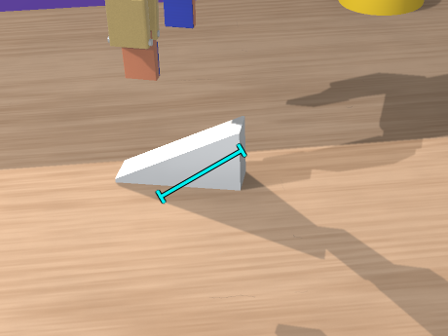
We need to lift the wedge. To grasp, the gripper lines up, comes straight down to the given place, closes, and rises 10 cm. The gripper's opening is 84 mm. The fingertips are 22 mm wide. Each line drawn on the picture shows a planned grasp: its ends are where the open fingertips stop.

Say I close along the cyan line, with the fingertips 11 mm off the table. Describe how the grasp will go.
It's held firmly, and lifts cleanly.
